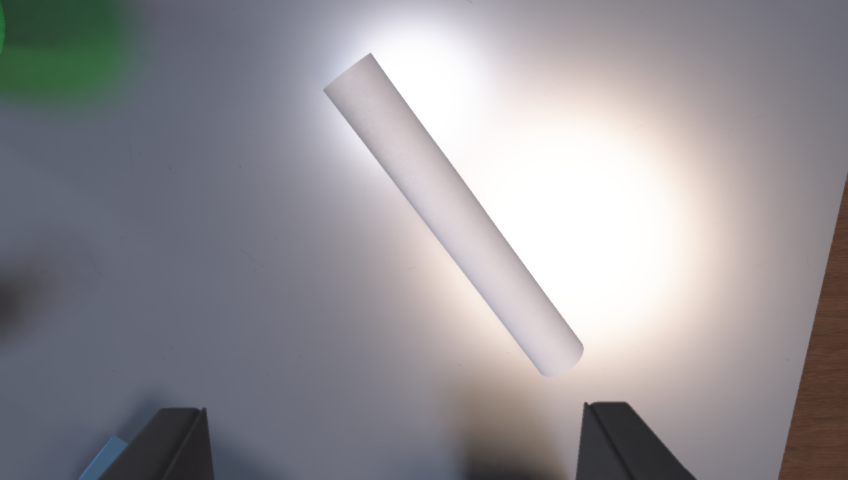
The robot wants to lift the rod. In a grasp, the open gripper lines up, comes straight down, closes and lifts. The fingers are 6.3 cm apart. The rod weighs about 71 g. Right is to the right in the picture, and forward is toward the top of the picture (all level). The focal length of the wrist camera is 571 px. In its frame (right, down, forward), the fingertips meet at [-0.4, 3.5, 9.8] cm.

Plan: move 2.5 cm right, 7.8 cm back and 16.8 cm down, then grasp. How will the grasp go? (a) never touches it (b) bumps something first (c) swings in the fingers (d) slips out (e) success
b

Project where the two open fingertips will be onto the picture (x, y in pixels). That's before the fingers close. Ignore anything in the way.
[386, 360] and [513, 359]
